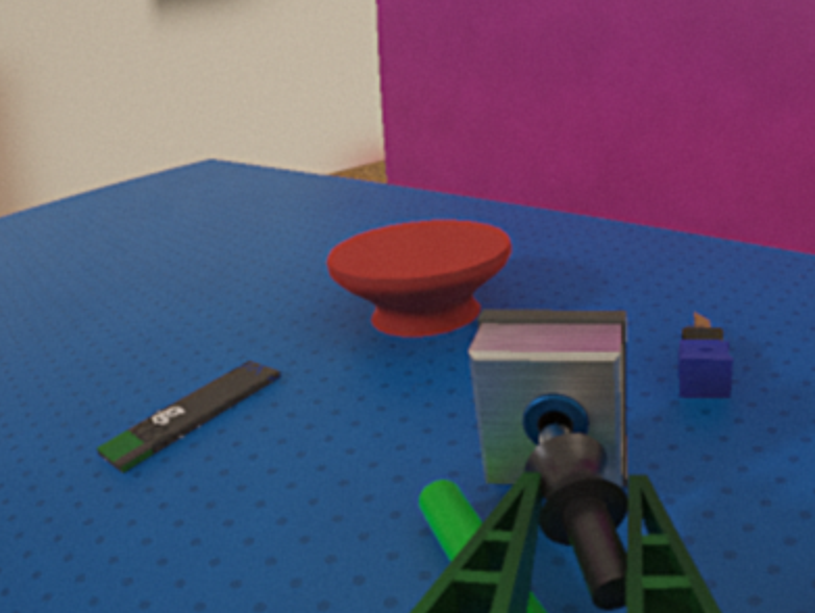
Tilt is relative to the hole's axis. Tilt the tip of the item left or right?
Right
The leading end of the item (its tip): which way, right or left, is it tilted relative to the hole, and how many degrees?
Left, 19°
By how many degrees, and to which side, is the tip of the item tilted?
19° to the left
